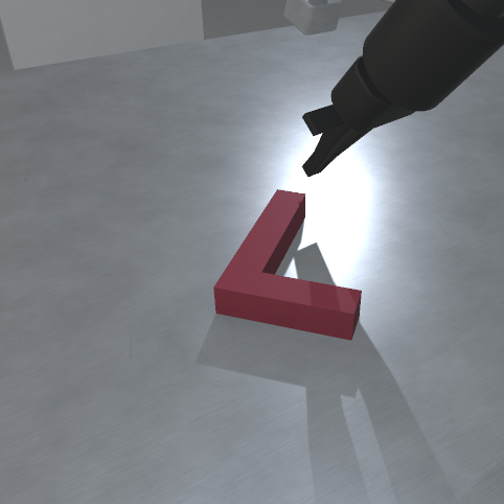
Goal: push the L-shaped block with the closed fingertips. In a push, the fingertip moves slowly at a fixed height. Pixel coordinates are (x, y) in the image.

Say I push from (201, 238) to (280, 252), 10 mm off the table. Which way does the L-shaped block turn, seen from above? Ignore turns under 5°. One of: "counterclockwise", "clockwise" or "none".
clockwise
